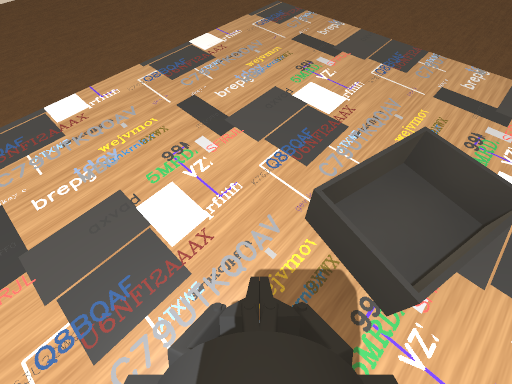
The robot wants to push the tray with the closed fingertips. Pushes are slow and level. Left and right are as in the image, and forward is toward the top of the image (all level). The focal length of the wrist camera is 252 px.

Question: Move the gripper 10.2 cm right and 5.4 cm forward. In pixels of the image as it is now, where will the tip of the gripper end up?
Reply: [401, 208]

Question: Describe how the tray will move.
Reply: It slides along with almost no turn.
